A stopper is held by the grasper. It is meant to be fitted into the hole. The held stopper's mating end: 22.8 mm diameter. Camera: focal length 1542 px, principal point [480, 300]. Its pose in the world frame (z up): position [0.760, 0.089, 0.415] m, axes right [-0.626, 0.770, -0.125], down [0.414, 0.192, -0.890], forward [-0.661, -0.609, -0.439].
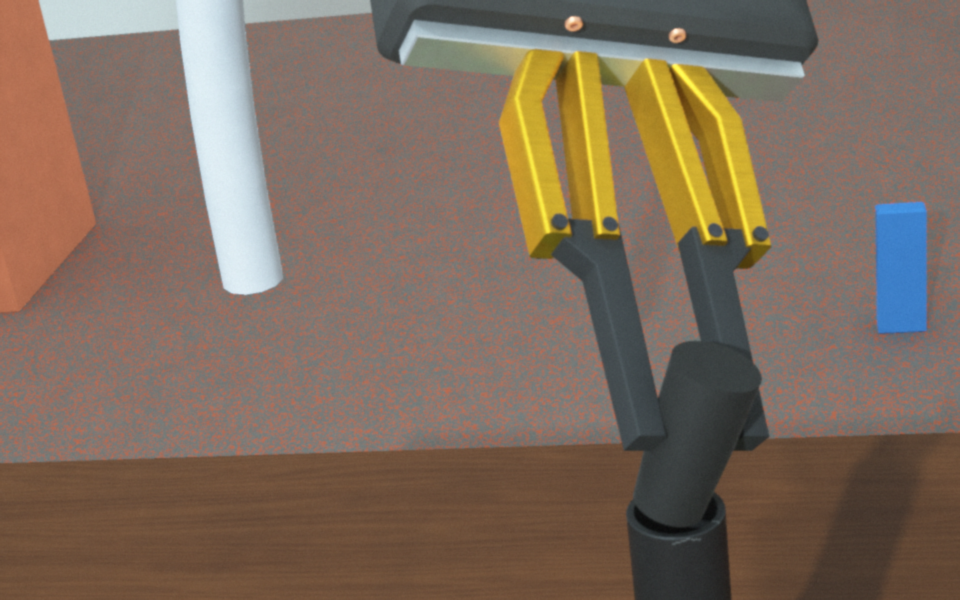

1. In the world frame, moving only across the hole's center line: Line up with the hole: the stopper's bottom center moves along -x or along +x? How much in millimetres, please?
4 mm -x

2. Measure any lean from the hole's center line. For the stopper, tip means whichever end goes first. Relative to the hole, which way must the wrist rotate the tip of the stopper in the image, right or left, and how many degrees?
Right, 20 degrees

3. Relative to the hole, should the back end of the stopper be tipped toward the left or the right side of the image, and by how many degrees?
Toward the left side, 20 degrees

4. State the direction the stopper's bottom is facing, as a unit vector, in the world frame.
[0.18, -0.29, -0.94]

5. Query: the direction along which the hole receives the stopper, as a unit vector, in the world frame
[0.00, 0.00, -1.00]

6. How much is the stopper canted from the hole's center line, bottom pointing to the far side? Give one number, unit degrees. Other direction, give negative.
+1

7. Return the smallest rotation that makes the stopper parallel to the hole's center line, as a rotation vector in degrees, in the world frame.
[17, 11, 0]

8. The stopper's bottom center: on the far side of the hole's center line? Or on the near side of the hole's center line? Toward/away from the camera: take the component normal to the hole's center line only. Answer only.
Near side

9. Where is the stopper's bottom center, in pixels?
[667, 504]

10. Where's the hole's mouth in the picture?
[675, 509]

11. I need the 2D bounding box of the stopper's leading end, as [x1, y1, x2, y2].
[633, 482, 702, 527]

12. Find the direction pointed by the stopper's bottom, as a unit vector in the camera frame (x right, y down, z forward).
[-0.22, 0.85, 0.47]

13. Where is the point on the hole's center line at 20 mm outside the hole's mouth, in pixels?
[670, 447]

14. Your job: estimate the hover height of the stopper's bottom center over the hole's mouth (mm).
4

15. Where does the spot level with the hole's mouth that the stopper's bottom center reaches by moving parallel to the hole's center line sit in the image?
[668, 517]

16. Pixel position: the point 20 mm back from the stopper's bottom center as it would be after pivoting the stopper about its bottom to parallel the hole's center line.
[662, 441]

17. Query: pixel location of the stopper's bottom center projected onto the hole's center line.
[674, 495]
